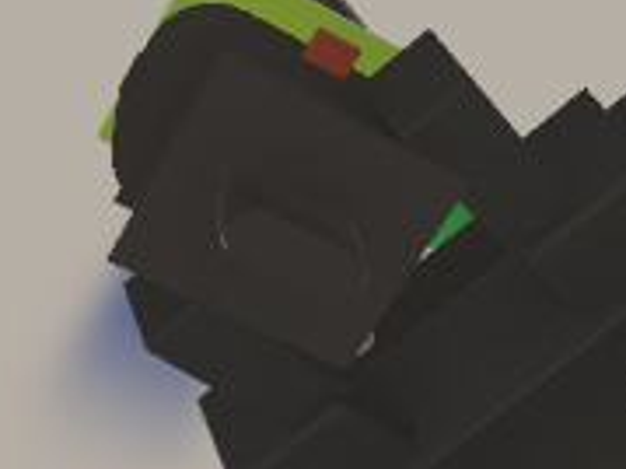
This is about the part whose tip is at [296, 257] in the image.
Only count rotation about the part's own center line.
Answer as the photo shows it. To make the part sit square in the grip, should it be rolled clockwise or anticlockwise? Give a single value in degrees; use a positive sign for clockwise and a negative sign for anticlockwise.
+19.3
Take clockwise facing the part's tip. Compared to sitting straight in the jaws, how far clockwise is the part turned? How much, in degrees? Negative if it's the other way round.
-19.3
